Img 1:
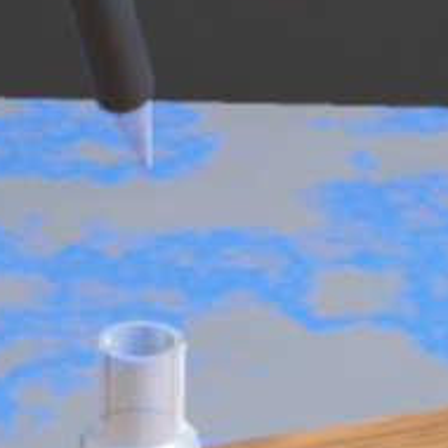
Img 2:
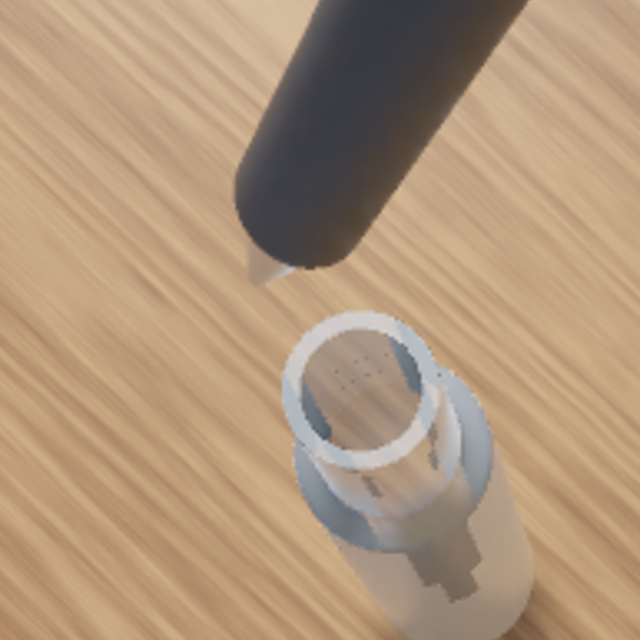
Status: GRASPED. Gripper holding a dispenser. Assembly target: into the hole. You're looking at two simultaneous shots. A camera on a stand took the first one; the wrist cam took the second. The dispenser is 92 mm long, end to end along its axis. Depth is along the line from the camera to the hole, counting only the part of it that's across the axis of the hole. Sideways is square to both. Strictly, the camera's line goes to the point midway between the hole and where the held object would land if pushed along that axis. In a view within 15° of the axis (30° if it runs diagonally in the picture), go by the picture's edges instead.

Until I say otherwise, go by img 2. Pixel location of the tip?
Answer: (256, 276)
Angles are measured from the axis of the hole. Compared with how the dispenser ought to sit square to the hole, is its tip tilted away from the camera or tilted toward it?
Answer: Away from the camera
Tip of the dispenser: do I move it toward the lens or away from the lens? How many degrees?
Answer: Toward the lens, 13°
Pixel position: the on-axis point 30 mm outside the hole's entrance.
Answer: (298, 267)
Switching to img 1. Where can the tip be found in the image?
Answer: (145, 166)
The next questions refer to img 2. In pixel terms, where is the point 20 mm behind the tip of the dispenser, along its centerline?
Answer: (310, 185)
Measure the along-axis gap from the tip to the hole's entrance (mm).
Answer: 30.9
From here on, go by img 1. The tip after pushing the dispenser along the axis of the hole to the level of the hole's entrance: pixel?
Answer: (143, 331)
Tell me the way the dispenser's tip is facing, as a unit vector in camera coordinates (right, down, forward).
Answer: [0.26, 0.57, 0.78]
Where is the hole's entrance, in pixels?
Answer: (140, 340)
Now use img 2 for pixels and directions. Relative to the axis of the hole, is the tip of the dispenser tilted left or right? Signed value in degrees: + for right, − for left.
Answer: -19
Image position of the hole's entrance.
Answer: (360, 389)
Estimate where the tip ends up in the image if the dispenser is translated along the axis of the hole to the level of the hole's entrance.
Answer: (327, 401)
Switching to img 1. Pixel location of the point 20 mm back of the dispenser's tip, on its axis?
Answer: (121, 78)
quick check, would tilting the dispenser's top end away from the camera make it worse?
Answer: no
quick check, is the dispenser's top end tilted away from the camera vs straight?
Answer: no
